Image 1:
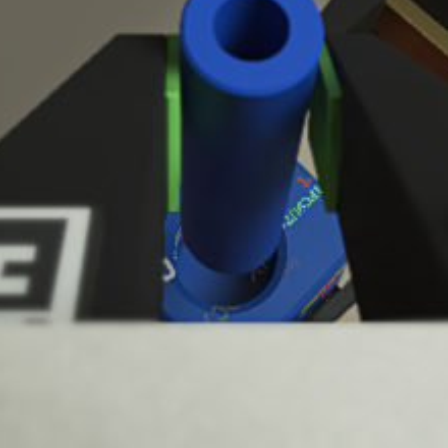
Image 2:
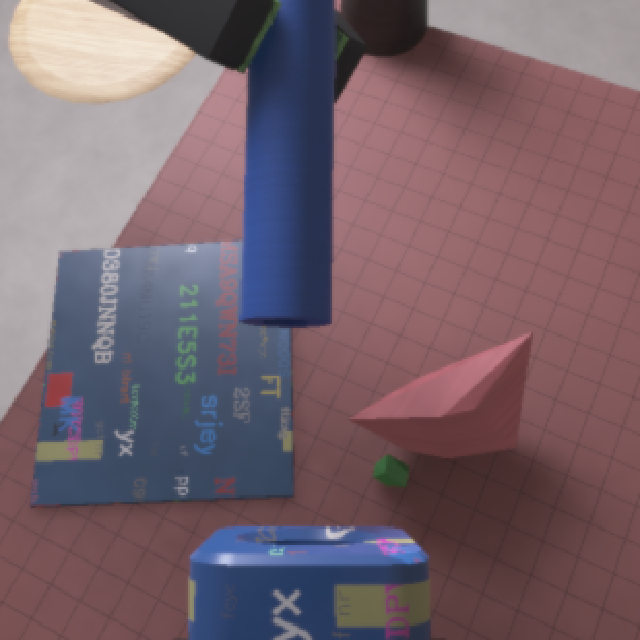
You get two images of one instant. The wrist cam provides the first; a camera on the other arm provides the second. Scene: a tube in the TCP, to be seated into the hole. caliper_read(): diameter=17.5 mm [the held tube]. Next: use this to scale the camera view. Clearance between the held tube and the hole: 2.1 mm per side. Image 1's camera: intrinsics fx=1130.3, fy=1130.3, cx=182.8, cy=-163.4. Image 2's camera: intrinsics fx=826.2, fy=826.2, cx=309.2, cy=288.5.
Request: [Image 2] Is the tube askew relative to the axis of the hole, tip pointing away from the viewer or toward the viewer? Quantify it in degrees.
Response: 1 degree away

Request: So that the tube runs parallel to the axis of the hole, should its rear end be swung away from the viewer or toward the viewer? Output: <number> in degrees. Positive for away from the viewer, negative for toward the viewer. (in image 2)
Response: 1
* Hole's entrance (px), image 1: [225, 248]
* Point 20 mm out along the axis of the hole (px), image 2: [308, 421]
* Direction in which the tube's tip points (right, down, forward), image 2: [-0.02, 0.99, -0.16]
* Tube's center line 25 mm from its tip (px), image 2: [288, 194]
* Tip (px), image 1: [231, 222]
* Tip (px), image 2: [286, 322]
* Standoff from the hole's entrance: 38.5 mm
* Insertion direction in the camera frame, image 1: [0.00, 0.58, 0.81]

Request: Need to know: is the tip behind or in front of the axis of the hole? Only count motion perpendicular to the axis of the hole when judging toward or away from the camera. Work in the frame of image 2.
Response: Behind

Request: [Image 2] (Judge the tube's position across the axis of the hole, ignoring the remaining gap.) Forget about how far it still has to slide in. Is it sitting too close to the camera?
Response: No
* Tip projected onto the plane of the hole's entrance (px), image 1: [224, 280]
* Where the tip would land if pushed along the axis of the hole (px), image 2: [284, 533]
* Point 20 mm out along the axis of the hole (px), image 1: [228, 218]
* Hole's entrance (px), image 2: [308, 536]
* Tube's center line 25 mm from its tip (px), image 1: [236, 170]

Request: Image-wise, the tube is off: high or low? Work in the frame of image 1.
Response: Low

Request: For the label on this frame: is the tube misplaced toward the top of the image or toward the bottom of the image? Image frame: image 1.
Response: Bottom
